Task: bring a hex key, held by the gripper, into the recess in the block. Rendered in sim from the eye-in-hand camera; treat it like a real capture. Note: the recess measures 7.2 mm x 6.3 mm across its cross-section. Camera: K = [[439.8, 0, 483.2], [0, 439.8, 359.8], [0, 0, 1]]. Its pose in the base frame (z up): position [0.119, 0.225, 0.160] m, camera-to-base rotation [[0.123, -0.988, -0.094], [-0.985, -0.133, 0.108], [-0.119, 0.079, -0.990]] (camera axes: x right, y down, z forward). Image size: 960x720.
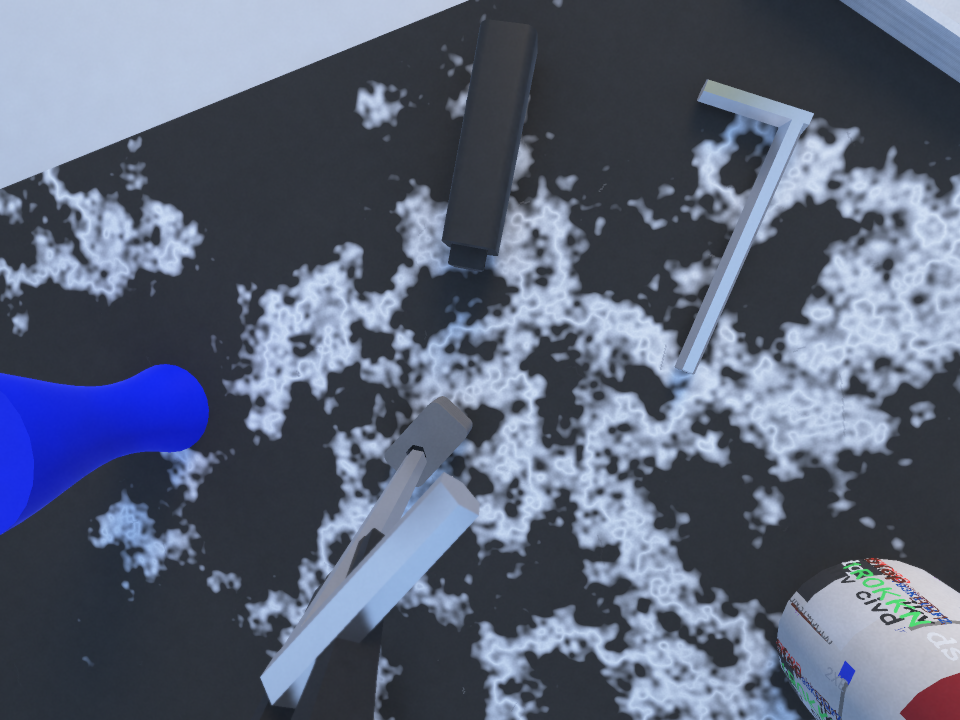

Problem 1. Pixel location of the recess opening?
(416, 454)
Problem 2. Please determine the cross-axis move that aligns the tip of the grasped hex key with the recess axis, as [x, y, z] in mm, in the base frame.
[-1.9, 2.6, 0.0]
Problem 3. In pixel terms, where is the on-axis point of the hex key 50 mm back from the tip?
(375, 533)
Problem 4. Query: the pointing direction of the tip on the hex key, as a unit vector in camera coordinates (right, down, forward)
[0.02, -0.08, 1.00]
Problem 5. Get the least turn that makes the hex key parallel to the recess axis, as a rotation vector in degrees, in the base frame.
[-6, -1, 0]
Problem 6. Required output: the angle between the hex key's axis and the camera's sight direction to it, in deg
19 deg
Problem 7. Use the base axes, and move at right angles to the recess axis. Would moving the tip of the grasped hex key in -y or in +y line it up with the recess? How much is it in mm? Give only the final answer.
+y, 2.6 mm
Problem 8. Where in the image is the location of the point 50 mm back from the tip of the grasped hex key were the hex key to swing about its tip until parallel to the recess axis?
(349, 533)
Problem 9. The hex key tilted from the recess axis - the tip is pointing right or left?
Left
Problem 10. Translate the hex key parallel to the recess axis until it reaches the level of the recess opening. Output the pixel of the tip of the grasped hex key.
(424, 450)
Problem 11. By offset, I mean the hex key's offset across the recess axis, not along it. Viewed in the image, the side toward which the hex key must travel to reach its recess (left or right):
Left
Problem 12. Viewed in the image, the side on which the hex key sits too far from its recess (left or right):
Right
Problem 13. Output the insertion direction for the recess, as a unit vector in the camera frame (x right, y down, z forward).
[0.12, -0.08, 0.99]
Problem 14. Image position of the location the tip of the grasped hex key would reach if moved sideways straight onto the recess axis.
(407, 463)
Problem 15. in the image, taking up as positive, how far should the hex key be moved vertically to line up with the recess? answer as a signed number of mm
-1.5 mm
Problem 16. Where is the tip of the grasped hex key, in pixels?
(416, 459)
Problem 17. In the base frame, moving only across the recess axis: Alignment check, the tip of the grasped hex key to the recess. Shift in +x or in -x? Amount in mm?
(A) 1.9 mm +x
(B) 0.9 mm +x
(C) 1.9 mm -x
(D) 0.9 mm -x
C
